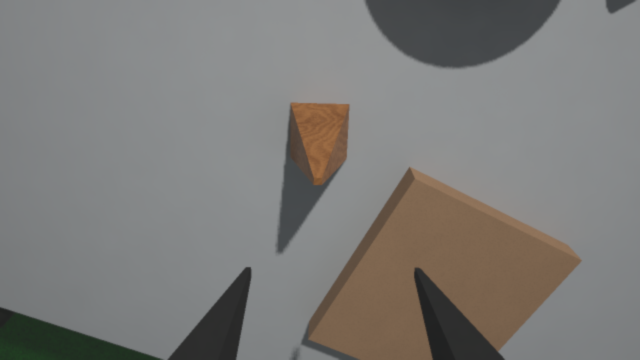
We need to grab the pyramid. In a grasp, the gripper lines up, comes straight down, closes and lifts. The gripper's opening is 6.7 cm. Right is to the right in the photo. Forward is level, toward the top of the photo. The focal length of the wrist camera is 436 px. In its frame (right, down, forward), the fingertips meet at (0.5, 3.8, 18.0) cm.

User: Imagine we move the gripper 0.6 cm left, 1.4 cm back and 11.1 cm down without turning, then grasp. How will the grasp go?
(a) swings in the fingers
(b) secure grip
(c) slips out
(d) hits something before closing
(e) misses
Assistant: e

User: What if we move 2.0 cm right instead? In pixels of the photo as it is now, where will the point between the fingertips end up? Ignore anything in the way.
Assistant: (382, 271)

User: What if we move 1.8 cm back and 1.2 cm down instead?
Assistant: (331, 287)

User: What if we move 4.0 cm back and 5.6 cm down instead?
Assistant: (330, 268)
